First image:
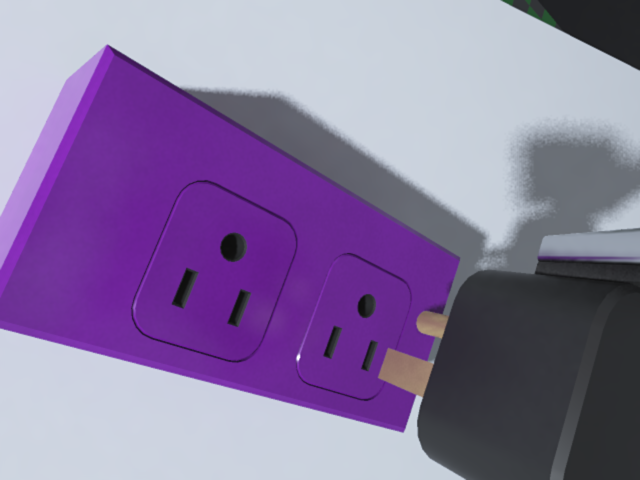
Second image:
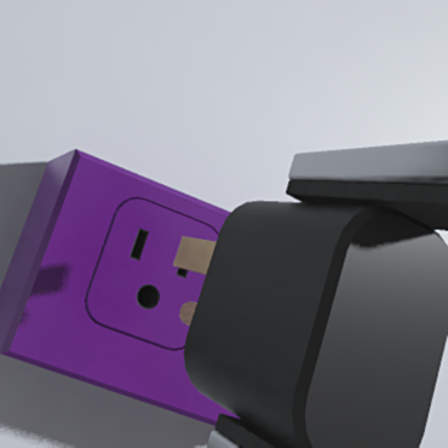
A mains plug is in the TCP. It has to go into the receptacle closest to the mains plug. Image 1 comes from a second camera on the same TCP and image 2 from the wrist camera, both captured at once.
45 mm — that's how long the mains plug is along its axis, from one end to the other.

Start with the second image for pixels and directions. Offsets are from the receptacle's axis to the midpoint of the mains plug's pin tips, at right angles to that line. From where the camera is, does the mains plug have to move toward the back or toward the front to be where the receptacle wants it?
front
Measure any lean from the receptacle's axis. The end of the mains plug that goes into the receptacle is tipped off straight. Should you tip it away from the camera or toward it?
away
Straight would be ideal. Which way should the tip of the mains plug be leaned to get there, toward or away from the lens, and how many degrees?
Away from the lens, 7°
